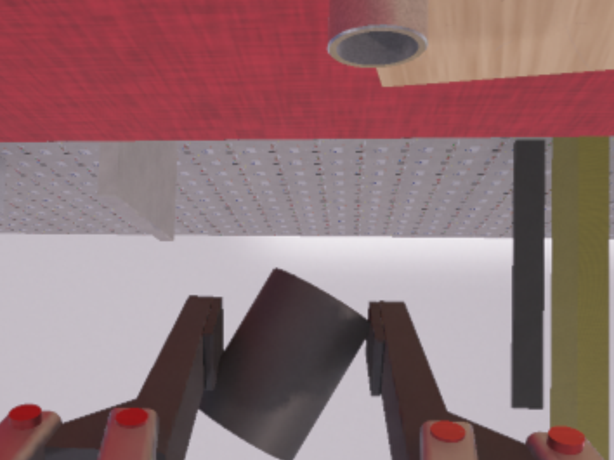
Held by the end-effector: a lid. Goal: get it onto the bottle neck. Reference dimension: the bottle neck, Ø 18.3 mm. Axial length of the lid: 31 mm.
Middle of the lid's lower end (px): (323, 296)
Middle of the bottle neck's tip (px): (377, 49)
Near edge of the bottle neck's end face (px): (379, 26)
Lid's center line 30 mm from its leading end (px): (244, 428)
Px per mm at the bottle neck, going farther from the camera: 2.3
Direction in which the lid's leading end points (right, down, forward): [0.52, -0.86, 0.00]
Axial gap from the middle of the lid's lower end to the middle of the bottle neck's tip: 4.52 cm
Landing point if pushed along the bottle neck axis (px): (329, 71)
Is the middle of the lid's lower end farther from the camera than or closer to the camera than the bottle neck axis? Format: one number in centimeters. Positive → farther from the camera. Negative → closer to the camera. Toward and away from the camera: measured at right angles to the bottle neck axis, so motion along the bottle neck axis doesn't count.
+0.98
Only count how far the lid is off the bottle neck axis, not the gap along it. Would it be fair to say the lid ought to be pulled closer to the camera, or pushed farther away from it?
pulled
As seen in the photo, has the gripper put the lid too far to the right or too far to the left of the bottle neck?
It has put it too far to the left.
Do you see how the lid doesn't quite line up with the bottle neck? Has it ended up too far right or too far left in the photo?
It's ended up too far left.
